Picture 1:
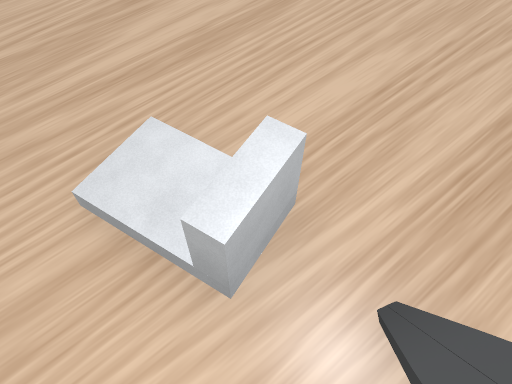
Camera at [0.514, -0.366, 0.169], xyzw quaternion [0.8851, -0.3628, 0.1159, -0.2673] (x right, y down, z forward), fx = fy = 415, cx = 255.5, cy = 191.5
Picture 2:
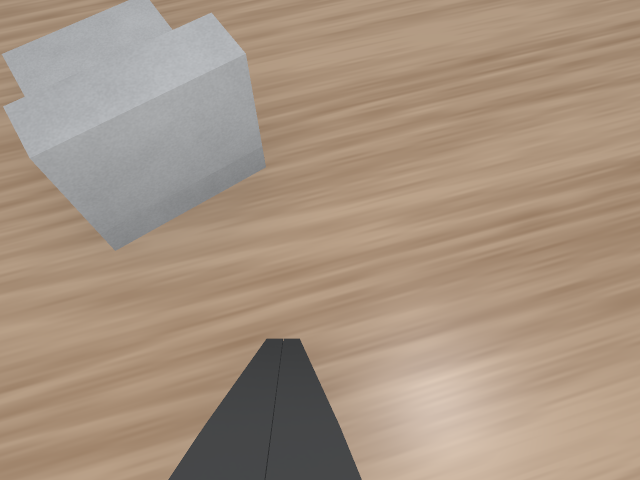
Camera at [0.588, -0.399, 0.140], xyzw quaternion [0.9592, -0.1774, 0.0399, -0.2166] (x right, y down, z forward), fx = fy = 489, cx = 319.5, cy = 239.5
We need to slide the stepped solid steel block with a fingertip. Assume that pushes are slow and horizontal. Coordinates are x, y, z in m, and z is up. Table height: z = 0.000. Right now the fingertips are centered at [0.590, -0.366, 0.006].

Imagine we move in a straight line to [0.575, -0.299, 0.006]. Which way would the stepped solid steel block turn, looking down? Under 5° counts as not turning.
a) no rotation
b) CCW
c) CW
a

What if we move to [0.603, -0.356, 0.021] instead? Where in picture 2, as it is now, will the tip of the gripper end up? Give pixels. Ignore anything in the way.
[316, 277]

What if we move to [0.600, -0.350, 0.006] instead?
[297, 281]

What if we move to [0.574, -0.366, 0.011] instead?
[226, 362]

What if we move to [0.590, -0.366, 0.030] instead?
[276, 321]

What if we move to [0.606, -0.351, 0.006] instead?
[318, 277]
